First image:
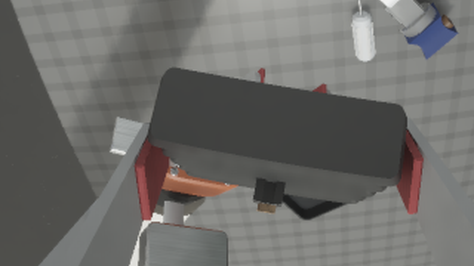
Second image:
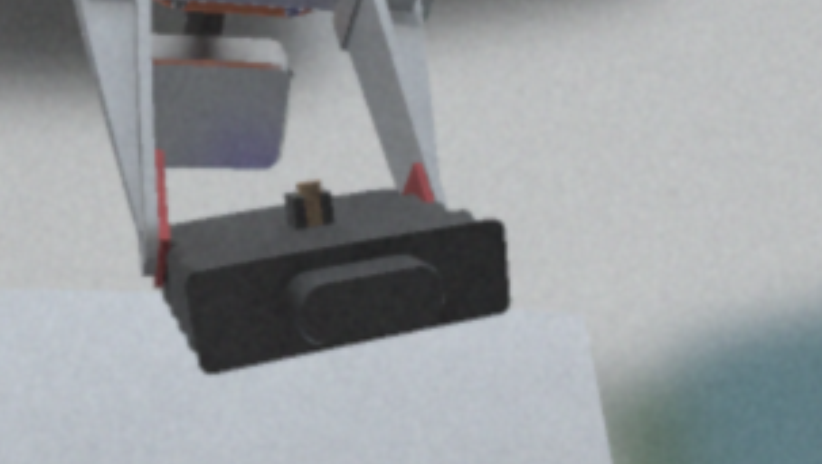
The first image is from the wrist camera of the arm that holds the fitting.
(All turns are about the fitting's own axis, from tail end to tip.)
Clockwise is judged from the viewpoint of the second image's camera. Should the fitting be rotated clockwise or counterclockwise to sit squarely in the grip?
clockwise
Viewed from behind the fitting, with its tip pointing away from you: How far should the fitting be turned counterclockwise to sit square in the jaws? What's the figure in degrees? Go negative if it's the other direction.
11
